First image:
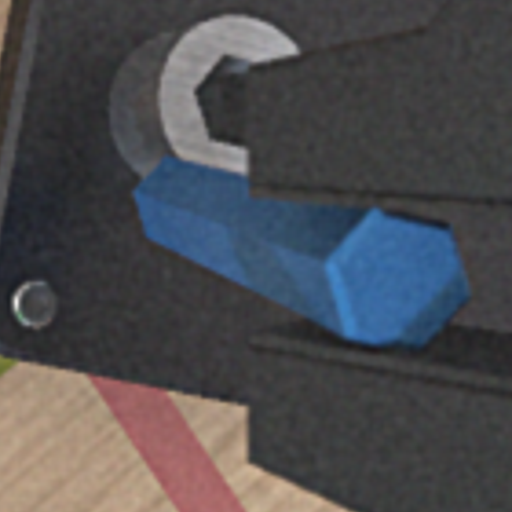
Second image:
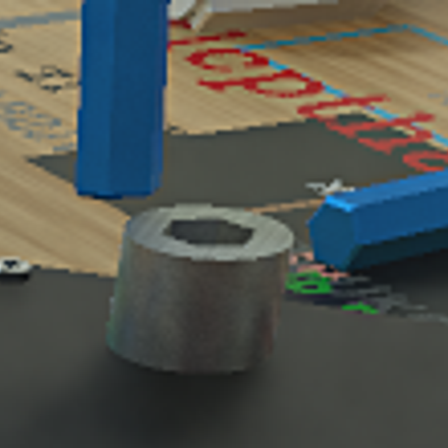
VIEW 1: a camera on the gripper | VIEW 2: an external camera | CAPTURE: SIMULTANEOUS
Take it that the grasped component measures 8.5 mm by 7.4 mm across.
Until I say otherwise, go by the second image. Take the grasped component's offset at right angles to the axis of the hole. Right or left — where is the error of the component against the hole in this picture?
Left
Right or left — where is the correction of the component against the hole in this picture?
Right
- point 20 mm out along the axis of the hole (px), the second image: (245, 20)
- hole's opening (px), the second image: (208, 232)
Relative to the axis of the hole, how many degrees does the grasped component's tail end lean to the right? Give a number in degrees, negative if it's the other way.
-7
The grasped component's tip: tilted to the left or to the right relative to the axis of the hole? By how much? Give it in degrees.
7° right
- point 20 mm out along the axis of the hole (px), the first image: (372, 79)
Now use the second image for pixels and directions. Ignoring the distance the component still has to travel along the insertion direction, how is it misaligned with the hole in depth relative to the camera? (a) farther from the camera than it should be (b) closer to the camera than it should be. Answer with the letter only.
a
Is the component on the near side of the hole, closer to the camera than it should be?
No
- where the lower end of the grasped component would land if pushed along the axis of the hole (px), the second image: (116, 204)
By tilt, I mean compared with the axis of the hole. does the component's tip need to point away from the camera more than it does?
yes
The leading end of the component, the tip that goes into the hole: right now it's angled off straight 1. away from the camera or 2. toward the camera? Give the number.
2
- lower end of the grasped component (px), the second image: (117, 194)
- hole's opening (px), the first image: (239, 102)
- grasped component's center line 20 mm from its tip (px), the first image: (254, 228)
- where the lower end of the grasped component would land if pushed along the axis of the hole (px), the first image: (173, 201)
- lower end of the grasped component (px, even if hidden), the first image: (178, 201)
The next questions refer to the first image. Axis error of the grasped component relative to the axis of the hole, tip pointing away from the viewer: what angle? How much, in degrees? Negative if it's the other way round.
11
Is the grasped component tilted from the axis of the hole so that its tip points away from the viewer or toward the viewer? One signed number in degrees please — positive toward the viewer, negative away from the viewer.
-11
